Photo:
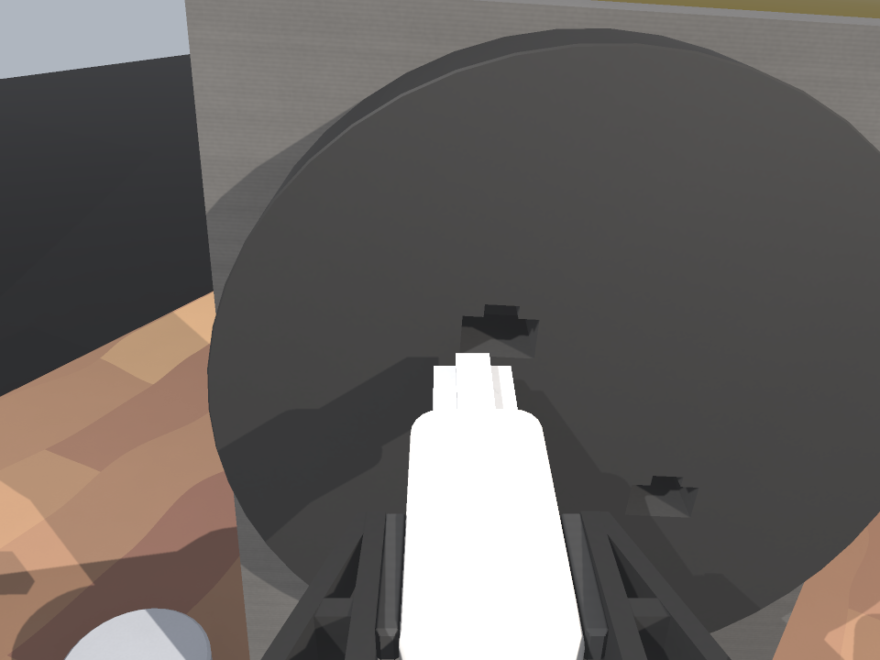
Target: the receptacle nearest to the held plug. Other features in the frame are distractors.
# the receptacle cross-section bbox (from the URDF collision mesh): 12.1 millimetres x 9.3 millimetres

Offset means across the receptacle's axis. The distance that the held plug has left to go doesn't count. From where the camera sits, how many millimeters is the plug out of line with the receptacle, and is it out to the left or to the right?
5.0 mm, to the left
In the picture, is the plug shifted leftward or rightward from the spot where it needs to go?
It's shifted leftward.
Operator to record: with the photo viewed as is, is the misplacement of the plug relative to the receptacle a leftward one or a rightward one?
Leftward
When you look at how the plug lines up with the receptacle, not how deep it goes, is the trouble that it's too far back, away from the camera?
Yes
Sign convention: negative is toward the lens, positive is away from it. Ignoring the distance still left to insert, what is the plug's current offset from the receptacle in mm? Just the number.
3.6
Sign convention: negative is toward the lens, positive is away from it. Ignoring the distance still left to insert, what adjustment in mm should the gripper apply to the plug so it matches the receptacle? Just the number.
-3.6
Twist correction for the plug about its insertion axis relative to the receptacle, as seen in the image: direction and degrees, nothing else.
clockwise 3°
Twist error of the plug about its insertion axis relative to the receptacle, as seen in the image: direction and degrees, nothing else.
counterclockwise 3°
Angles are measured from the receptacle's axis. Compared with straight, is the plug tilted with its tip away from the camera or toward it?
It's tilted with its tip toward the camera.
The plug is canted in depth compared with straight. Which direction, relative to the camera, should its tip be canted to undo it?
Away from the camera
